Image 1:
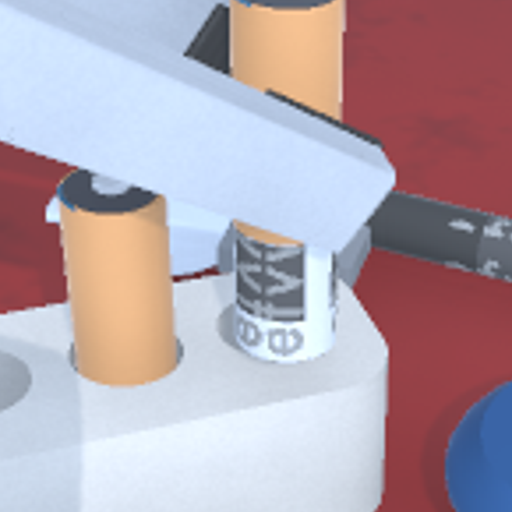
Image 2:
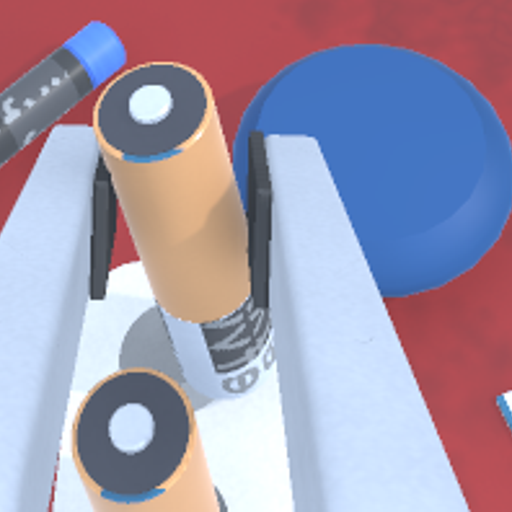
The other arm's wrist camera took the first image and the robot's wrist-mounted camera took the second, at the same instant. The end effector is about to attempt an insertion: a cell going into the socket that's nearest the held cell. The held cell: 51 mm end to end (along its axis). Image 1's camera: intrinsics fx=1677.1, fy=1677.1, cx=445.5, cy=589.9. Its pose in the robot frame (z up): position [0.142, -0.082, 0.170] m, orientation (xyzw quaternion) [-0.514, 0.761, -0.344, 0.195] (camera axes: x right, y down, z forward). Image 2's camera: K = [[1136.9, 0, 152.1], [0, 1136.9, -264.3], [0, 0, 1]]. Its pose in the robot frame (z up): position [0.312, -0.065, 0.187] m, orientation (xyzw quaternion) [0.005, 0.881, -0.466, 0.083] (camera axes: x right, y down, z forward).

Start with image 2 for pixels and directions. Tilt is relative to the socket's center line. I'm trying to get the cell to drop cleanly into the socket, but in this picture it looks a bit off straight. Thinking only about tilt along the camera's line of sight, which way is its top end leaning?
Away from the camera
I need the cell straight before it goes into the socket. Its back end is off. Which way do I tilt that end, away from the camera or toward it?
Toward the camera.
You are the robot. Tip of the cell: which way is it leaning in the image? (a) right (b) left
a
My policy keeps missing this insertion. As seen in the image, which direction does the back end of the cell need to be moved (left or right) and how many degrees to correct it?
Right, 3.1 degrees
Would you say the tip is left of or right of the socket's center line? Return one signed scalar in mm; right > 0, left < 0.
7
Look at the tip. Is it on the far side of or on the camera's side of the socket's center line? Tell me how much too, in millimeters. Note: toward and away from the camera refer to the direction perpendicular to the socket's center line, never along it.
3 mm to the camera's side
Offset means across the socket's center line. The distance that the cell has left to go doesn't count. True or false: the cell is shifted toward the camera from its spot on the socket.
True
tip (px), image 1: x=285, y=337
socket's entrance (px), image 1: x=271, y=324
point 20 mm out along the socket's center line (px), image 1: x=269, y=204
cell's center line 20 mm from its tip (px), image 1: x=286, y=209
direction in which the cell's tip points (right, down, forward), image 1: [-0.06, 0.77, 0.63]
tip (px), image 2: x=228, y=348
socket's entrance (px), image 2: x=175, y=355
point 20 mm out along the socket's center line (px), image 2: x=154, y=276
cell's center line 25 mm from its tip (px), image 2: x=193, y=238
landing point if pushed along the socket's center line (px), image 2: x=230, y=359
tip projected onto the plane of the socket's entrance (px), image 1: x=285, y=354
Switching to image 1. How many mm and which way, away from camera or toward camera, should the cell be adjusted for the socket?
8 mm away from the camera.
